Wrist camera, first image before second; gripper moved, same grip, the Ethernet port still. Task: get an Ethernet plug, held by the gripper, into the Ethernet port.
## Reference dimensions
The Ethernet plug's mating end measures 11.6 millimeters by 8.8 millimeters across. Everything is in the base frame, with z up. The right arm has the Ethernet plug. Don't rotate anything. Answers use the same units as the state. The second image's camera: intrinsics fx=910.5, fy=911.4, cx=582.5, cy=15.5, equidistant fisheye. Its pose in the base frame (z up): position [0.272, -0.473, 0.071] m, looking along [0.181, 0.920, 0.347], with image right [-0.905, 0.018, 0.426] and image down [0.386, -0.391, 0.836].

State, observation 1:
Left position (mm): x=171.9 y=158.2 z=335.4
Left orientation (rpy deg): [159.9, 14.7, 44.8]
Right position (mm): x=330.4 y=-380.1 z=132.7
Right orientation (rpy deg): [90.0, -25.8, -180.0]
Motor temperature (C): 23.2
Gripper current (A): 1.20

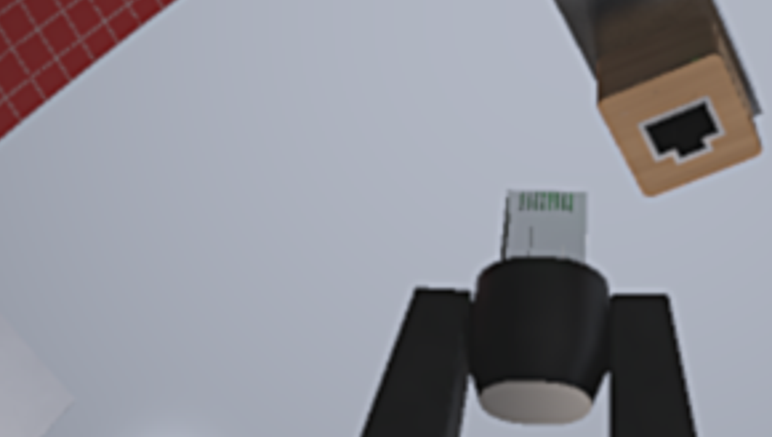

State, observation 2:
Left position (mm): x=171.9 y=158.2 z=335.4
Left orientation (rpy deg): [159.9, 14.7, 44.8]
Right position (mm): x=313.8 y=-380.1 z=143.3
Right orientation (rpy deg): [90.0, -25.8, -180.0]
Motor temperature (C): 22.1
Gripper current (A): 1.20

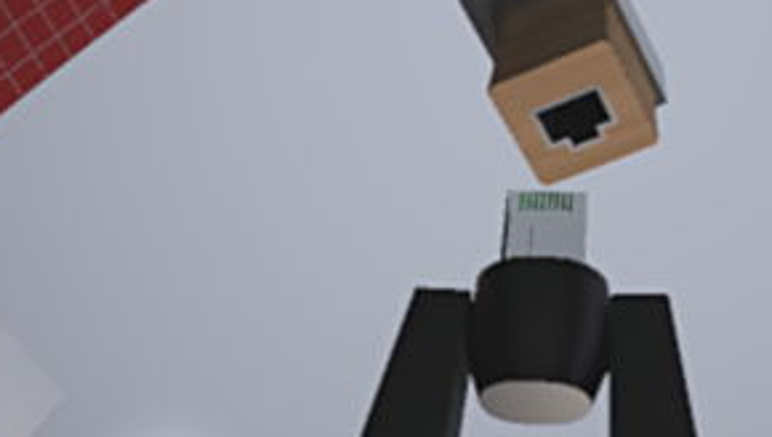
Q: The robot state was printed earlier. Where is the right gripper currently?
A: x=313.8 y=-380.1 z=143.3

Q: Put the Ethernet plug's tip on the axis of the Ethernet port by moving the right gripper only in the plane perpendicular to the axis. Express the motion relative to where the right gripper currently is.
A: x=-1.4 y=0.0 z=4.1

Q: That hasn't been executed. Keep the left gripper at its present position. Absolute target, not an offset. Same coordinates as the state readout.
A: x=171.9 y=158.2 z=335.4

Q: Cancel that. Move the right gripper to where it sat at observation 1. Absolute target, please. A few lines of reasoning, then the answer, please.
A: Now at x=313.8 y=-380.1 z=143.3
Move by x=16.6 y=0.0 z=-10.6
x: 313.8 + 16.6 = 330.4
y: -380.1 + 0.0 = -380.1
z: 143.3 - 10.6 = 132.7
Answer: x=330.4 y=-380.1 z=132.7
